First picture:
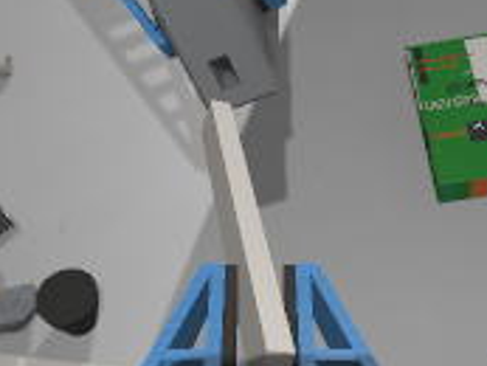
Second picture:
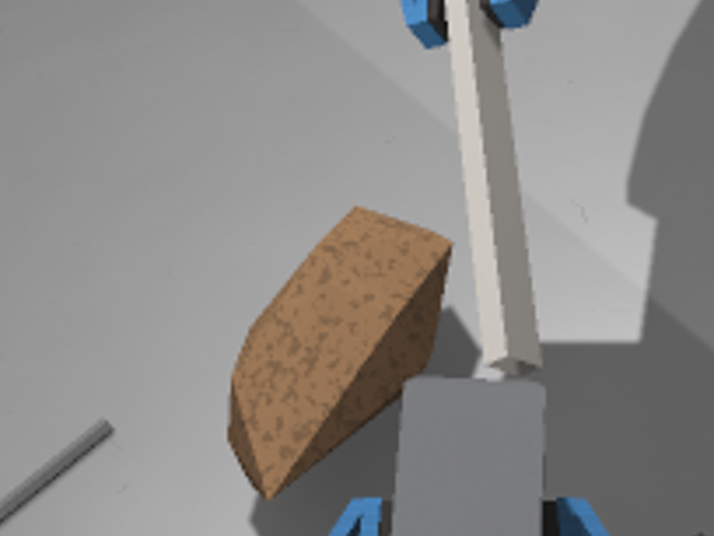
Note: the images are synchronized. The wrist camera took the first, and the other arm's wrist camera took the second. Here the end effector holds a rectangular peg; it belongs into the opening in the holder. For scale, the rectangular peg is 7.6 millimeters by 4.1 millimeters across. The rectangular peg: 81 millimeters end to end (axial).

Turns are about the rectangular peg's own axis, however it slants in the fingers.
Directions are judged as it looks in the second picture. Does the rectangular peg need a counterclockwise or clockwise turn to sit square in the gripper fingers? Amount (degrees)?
Clockwise, 15°
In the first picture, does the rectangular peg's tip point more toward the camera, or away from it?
Away
